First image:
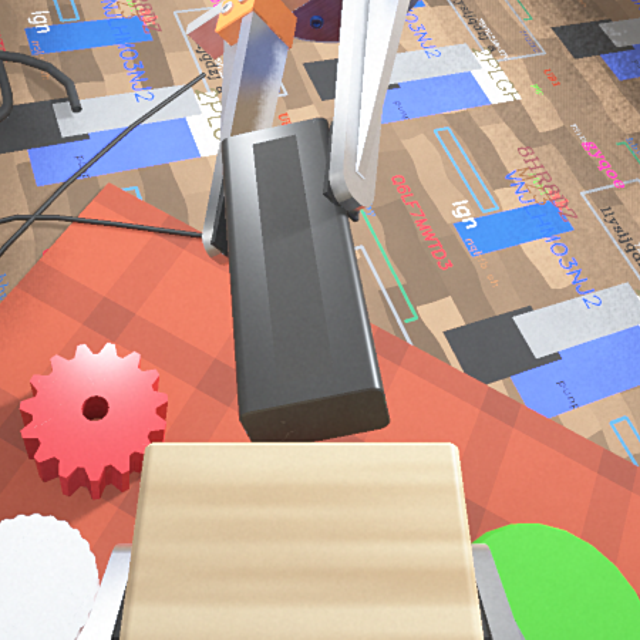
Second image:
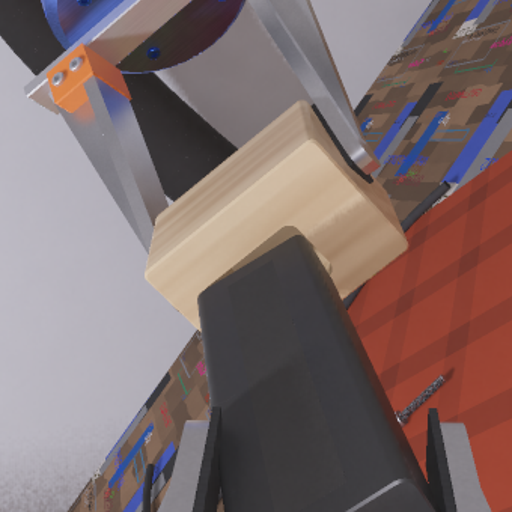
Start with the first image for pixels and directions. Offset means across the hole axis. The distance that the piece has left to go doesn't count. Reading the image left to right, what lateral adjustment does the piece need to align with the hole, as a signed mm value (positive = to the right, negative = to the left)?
+2.2 mm
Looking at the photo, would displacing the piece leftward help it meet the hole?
No
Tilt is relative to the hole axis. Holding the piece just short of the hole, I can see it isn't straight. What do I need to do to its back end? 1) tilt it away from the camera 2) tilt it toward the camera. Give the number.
2
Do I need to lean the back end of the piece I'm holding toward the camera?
Yes.
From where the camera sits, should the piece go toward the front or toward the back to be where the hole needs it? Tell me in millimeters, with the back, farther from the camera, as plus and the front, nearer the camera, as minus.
+4.1 mm
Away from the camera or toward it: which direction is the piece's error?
Toward the camera.
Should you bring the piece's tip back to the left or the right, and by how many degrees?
The left, 6°
